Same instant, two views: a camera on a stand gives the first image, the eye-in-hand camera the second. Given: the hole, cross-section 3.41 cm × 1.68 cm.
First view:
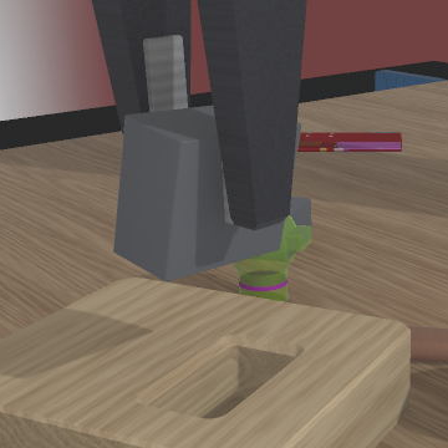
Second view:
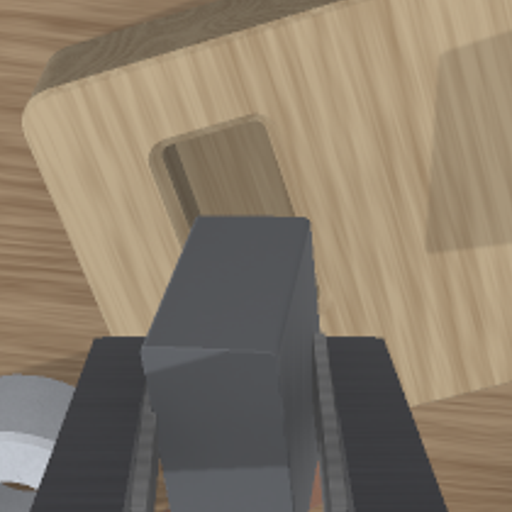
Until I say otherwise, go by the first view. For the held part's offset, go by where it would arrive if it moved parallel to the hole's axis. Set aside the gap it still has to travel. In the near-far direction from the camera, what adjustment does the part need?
Move it nearer the camera.
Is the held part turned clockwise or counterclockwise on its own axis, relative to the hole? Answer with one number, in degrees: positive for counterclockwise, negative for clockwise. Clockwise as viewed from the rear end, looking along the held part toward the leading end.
-12
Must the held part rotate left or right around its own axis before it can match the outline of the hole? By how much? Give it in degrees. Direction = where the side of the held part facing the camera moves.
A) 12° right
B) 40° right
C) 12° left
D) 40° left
A
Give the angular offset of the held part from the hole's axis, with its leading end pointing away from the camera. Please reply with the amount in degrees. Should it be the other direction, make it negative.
+5
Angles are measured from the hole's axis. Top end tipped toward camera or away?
toward
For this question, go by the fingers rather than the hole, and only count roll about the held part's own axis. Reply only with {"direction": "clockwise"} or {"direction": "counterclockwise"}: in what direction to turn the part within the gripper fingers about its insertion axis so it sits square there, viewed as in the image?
{"direction": "clockwise"}
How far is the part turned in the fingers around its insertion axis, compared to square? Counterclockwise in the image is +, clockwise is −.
6°
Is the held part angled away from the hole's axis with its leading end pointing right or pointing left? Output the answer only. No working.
Left
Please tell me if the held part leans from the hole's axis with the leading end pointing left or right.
Left
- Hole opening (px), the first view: [224, 372]
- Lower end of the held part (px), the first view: [200, 250]
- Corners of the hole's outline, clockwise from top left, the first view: [142, 398], [232, 336], [297, 349], [214, 415]
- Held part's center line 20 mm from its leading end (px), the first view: [213, 152]
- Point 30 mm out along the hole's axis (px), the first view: [214, 234]
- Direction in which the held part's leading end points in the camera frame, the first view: [-0.19, 0.86, 0.48]
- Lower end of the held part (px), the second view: [263, 316]
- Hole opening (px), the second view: [243, 232]
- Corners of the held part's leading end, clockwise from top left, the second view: [194, 214], [310, 216], [327, 411], [222, 405]
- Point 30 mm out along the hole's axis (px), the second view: [244, 342]
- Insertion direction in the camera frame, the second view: [0.00, -0.40, 0.92]
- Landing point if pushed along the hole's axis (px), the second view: [259, 222]
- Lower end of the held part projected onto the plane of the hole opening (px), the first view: [209, 371]
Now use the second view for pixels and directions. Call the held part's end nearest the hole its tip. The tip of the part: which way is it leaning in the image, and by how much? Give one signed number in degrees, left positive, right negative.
-11°
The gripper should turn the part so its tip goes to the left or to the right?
So the tip goes to the left.
